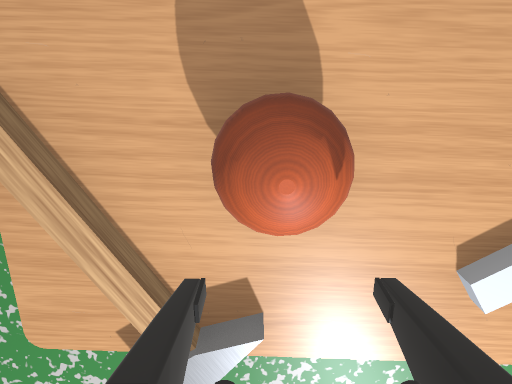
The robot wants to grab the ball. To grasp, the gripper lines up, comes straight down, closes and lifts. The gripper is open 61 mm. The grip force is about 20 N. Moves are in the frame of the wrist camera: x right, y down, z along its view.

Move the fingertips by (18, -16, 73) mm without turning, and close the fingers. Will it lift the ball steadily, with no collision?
No.
